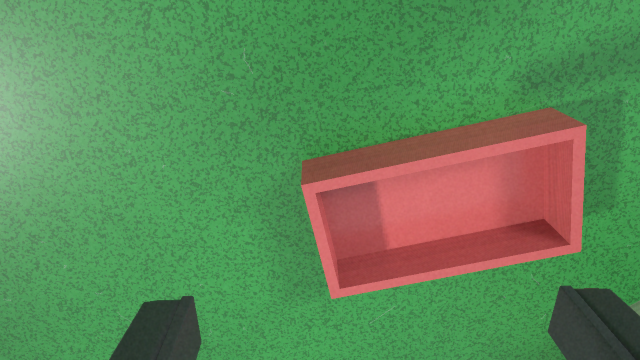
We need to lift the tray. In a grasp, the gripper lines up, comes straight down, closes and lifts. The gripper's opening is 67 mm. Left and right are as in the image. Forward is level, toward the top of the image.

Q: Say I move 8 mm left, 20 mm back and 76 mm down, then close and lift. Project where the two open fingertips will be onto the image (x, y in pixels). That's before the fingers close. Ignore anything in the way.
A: (232, 213) and (412, 209)

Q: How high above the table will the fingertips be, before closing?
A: 13 mm

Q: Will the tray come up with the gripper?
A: Yes
